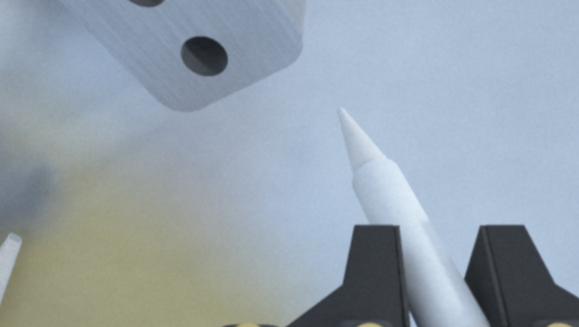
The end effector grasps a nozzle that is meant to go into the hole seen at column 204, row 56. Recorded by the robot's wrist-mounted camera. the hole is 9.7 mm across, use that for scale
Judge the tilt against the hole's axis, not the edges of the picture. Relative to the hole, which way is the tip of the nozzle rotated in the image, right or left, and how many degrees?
Left, 14 degrees
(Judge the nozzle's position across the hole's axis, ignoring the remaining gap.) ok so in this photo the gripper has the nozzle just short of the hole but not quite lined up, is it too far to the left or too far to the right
too far to the right
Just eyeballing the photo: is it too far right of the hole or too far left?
It's too far right.
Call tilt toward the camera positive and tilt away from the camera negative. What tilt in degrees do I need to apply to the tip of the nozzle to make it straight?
+12°
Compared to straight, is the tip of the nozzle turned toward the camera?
No
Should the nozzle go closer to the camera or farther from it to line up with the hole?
Closer
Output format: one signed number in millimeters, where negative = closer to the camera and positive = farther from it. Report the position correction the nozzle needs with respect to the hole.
-6.8
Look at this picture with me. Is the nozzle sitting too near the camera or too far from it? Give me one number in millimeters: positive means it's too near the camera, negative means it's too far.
-6.8 mm
